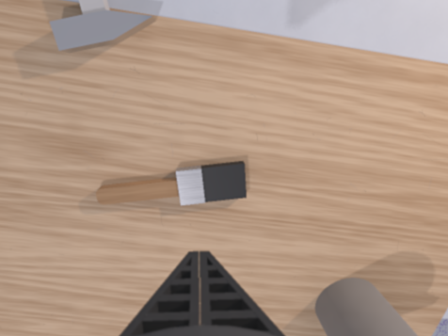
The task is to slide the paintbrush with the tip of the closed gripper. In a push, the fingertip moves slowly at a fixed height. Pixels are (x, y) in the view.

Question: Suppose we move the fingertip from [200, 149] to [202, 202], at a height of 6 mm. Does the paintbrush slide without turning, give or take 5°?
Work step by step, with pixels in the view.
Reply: In the view, it goes mostly down.
The center of mass is at [181, 186].
The push's line passes right of the center of mass.
Pushing down, right of the center of mass, turns it clockwise.
Answer: No.
